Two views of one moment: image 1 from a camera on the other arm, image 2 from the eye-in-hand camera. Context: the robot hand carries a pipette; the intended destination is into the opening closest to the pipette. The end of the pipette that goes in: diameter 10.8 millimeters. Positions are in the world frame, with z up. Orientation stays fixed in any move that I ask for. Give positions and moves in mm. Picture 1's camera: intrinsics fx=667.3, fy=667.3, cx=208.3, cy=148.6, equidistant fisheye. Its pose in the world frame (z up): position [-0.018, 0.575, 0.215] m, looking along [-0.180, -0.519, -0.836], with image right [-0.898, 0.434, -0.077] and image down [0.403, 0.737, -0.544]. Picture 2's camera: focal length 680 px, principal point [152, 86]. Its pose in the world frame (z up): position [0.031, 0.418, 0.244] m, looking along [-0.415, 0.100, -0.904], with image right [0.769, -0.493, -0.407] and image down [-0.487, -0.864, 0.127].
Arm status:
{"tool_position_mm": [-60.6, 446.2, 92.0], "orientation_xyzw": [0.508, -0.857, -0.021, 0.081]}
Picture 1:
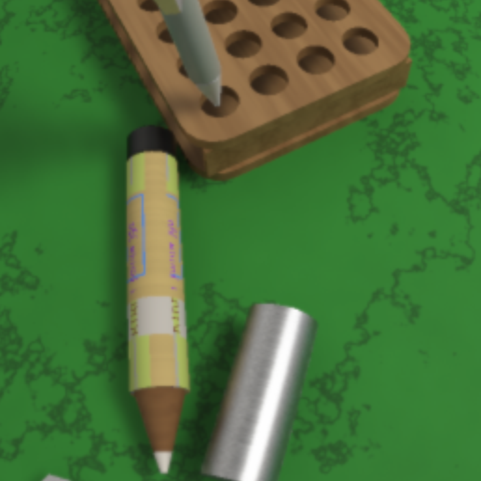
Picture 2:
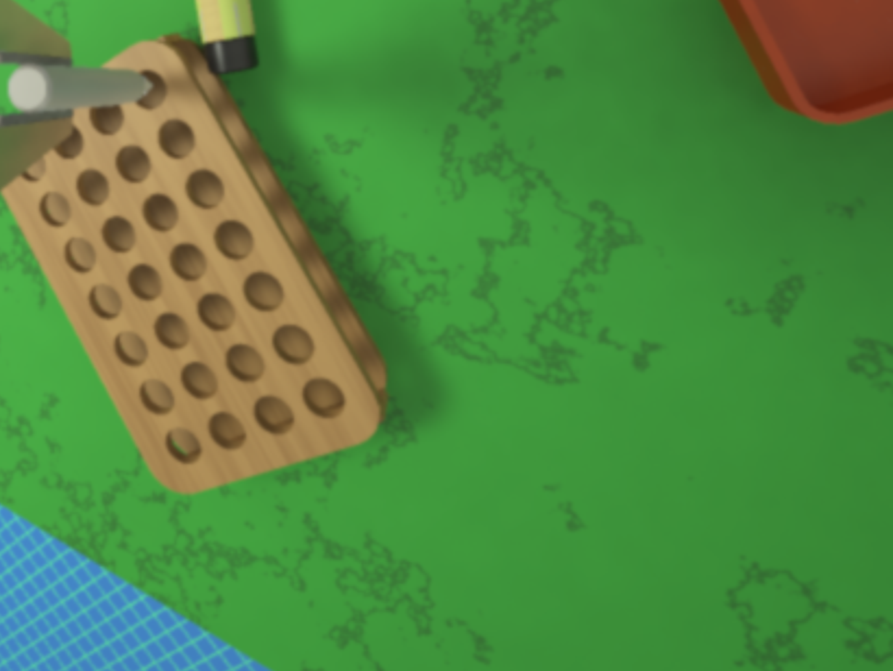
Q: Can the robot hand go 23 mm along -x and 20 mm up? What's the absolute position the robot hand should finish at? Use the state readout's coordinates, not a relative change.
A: [-83.6, 446.2, 112.0]
